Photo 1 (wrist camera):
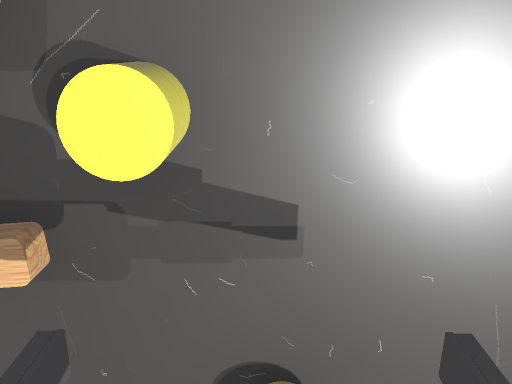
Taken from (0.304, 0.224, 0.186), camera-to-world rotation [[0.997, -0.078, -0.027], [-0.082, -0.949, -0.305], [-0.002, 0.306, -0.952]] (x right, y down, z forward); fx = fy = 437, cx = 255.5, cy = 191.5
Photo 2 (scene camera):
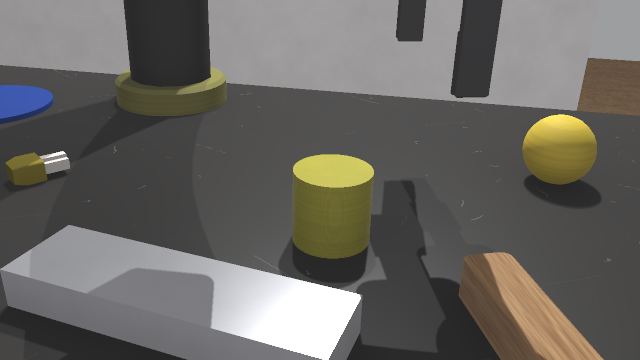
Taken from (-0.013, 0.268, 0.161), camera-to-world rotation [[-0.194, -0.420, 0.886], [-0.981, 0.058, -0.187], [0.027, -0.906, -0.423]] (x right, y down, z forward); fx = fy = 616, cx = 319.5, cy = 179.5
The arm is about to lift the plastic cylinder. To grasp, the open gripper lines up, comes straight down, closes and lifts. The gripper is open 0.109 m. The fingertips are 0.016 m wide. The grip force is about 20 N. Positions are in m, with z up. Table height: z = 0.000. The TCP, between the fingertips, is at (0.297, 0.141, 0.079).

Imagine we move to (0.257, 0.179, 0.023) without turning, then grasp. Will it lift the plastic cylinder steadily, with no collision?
No
